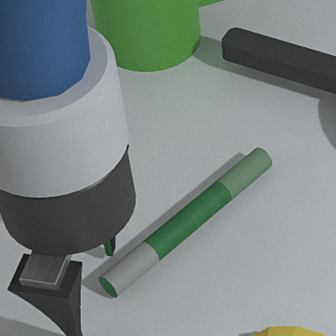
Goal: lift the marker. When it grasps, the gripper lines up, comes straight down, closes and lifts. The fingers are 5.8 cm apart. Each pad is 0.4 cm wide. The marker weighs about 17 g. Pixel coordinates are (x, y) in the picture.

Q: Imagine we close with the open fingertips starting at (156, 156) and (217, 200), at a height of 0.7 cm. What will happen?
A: A finger hits the marker on the way in.
